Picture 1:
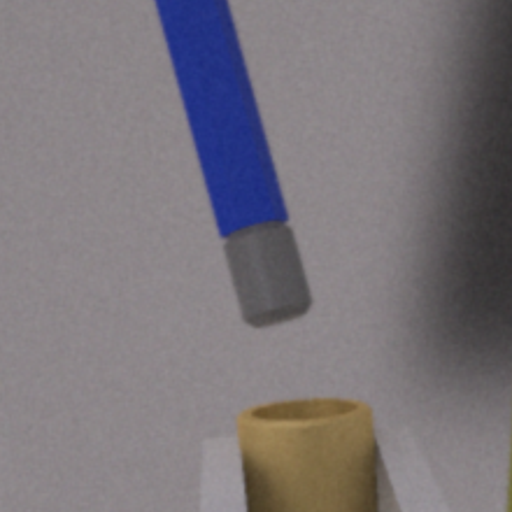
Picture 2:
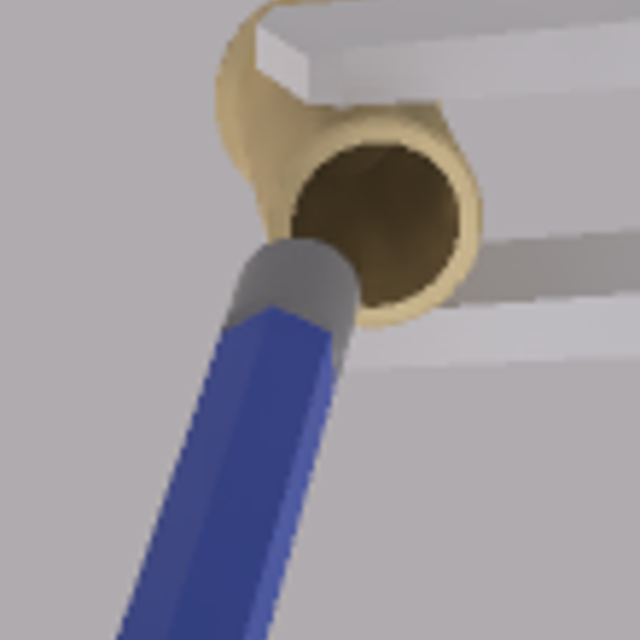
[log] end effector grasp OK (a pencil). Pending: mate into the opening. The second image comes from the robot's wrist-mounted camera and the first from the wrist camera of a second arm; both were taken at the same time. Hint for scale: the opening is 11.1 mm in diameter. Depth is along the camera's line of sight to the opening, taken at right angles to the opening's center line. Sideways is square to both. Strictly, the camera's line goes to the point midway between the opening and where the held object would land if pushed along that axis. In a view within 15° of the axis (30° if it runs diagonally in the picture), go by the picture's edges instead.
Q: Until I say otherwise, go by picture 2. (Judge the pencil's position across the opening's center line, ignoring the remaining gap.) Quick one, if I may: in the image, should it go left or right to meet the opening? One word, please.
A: right
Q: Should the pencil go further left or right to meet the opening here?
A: right
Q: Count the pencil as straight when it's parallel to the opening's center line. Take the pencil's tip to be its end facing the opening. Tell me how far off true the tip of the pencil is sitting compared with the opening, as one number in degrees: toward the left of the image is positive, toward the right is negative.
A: -14.9°
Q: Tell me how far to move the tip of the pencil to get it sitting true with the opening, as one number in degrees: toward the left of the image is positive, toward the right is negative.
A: 14.9°
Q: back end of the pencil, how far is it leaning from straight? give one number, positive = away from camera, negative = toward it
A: +6.7°
